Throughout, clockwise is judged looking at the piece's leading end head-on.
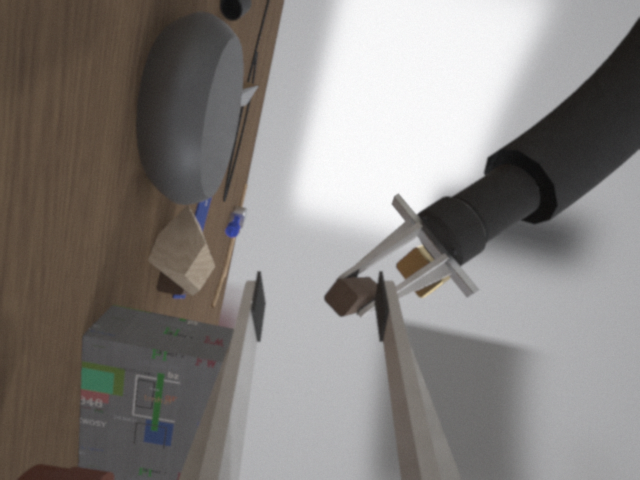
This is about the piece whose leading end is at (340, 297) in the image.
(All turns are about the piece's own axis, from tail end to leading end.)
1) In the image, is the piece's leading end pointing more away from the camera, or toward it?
Toward
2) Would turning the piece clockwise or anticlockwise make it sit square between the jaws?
Clockwise
